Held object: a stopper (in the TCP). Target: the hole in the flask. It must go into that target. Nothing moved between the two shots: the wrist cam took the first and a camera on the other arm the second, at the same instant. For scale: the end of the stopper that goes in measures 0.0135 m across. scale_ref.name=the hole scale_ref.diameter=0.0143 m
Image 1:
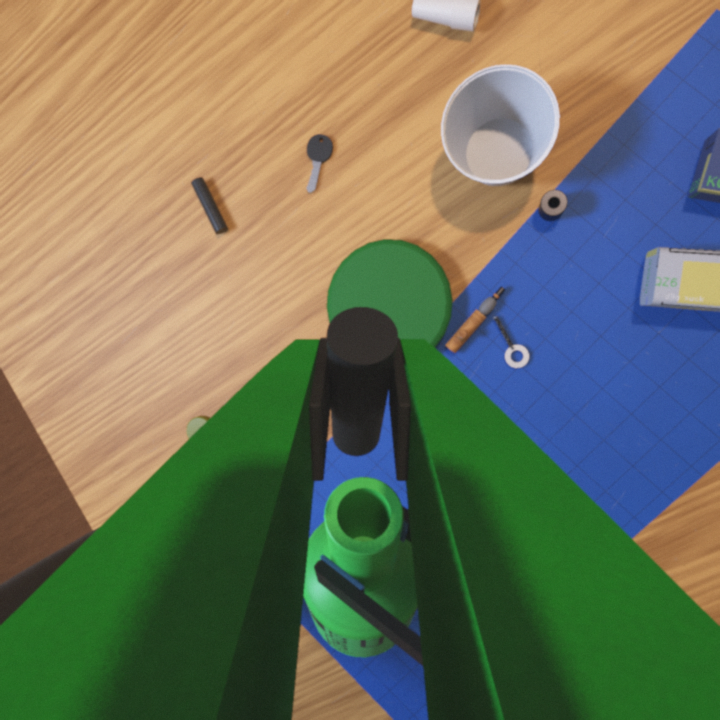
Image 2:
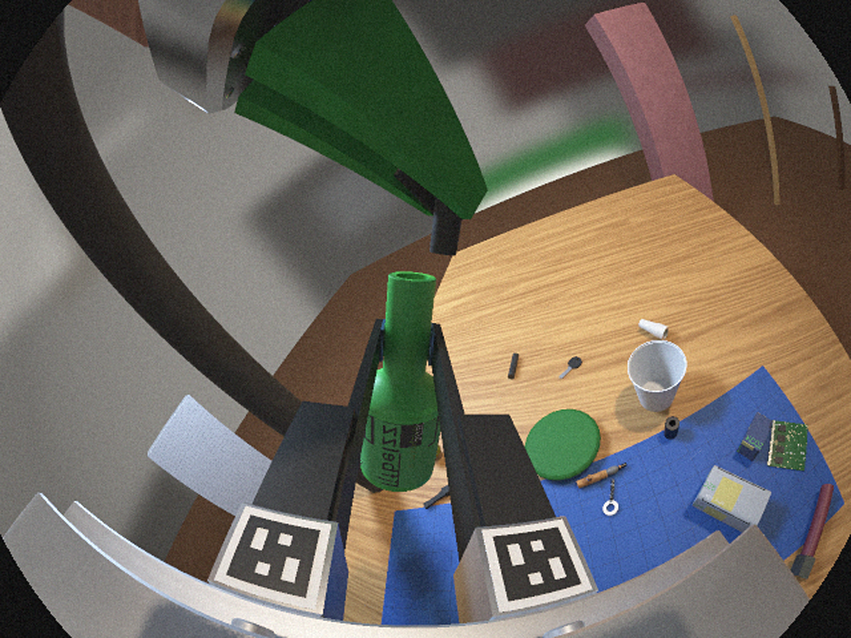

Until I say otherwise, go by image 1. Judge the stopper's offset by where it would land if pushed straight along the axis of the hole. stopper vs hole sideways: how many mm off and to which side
2.0 mm, left
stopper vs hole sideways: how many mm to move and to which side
2.0 mm, right
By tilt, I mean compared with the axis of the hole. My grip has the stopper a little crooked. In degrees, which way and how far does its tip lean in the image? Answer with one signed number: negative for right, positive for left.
1.9°
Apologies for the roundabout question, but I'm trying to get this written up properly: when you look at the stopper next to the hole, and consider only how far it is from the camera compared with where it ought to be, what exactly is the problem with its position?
It's too far from the camera
